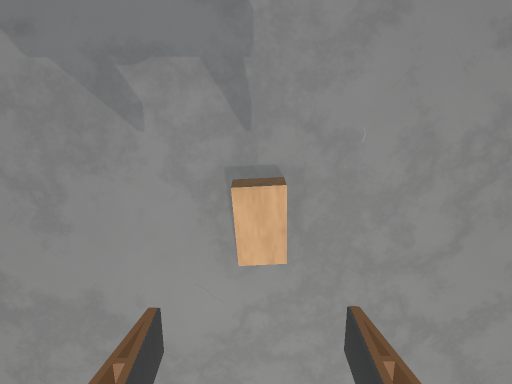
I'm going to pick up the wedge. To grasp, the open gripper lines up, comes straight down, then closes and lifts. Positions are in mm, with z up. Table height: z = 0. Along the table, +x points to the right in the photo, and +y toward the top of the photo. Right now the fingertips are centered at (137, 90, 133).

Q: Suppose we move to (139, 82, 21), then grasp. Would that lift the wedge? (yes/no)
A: no

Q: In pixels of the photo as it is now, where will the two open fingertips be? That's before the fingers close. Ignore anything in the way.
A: (209, 226) and (304, 225)

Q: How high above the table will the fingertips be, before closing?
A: 21 mm

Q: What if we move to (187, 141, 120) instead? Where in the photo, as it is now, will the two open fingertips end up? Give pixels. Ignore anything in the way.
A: (317, 169) and (501, 168)

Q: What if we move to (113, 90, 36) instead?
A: (161, 222) and (264, 222)
